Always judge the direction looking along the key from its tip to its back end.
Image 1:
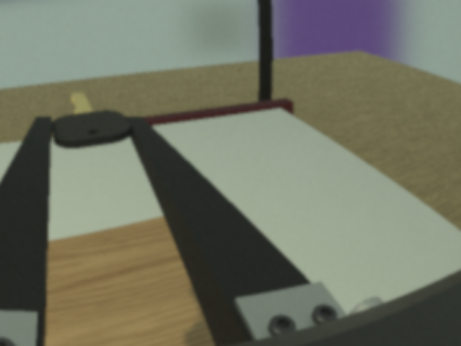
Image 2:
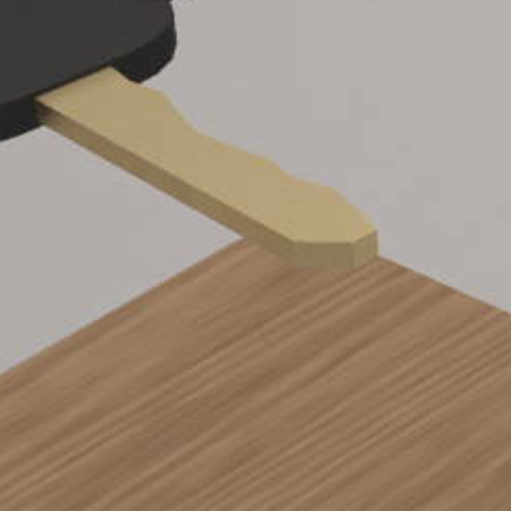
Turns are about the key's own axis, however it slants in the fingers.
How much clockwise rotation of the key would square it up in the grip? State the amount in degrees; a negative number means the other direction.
-7
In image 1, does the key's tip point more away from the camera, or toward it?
away
